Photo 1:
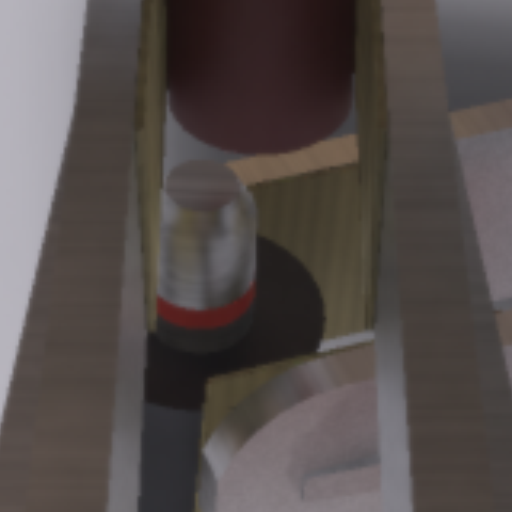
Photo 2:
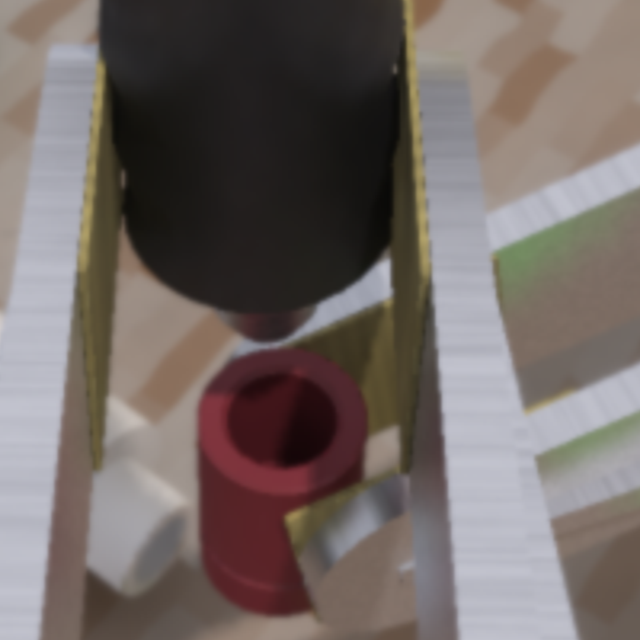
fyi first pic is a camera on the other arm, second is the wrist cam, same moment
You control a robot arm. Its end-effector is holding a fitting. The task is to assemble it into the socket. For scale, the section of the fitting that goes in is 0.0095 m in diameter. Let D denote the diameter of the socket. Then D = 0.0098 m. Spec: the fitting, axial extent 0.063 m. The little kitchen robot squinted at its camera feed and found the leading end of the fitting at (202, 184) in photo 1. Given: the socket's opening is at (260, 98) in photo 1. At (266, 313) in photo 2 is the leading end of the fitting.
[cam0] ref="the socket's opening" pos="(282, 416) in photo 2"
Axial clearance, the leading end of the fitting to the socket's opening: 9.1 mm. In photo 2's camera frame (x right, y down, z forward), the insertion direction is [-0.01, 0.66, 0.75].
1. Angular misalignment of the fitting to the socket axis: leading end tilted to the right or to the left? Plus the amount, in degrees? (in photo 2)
right, 3°

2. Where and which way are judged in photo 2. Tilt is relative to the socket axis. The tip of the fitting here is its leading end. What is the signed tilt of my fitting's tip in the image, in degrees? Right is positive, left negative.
3°

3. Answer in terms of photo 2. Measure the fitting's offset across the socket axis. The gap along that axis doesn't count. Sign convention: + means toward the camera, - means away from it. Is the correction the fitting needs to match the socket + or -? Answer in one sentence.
The correction is +.

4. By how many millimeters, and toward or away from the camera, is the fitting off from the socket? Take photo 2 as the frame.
4.5 mm away from the camera.

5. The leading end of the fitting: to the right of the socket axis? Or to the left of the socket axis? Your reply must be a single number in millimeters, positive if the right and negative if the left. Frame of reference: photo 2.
-1.6
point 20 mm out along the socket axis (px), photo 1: (258, 278)
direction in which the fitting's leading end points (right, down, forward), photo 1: [0.03, -0.81, -0.58]
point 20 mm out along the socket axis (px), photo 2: (287, 280)
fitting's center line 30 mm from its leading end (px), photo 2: (254, 78)
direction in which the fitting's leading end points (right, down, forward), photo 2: [0.04, 0.66, 0.75]
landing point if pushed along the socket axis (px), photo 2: (265, 372)
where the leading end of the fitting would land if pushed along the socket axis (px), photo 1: (201, 100)

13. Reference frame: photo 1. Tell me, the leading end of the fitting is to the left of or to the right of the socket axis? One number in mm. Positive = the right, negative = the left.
-4.8

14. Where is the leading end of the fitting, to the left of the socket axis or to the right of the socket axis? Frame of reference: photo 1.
left
